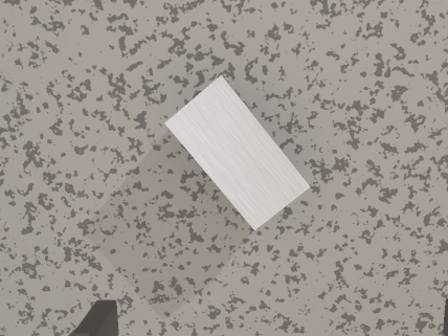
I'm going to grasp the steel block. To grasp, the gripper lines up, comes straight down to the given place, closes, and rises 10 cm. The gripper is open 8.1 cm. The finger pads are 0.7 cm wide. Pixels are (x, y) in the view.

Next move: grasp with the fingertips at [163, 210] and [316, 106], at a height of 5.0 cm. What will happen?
The fingers miss it, and close on air.
